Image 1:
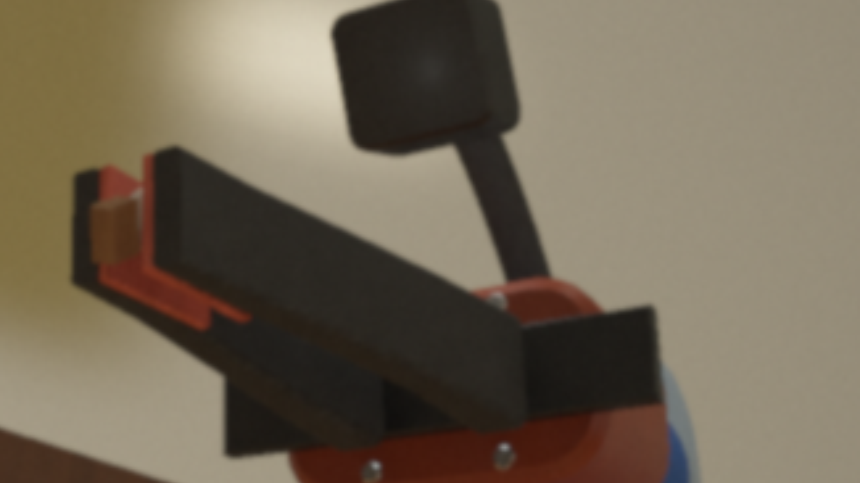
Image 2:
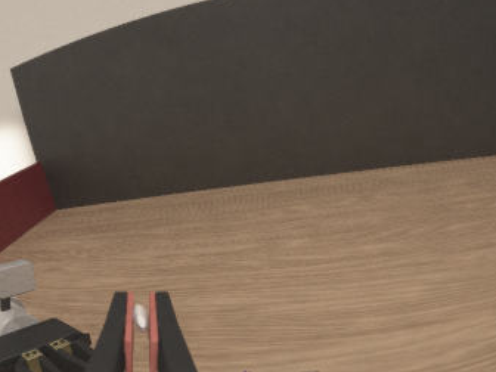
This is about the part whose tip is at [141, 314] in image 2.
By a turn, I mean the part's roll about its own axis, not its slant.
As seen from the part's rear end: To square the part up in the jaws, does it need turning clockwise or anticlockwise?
clockwise
